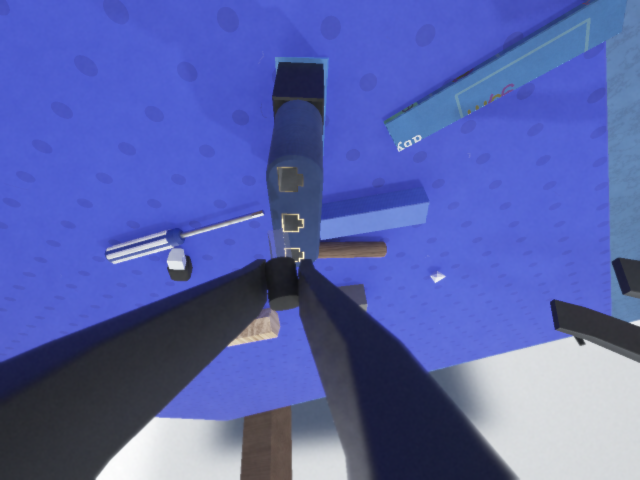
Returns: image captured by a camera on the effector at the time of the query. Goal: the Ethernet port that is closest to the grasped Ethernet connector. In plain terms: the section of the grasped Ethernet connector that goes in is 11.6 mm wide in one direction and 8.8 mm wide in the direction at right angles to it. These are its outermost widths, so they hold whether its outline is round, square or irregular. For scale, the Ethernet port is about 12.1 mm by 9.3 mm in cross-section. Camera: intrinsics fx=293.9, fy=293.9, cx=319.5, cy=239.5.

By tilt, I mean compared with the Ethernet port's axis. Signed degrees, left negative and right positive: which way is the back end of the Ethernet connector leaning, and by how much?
+12°

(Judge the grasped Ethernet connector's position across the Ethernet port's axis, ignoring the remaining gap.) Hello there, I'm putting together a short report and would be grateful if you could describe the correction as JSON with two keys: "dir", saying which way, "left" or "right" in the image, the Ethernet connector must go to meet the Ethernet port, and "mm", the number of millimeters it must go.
{"dir": "right", "mm": 6.0}

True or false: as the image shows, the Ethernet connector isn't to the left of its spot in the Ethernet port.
False

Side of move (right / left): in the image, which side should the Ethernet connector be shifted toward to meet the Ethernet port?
Right

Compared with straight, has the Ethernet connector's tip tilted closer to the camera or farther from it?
Closer to the camera.

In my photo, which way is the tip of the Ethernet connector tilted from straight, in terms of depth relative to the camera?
Toward the camera
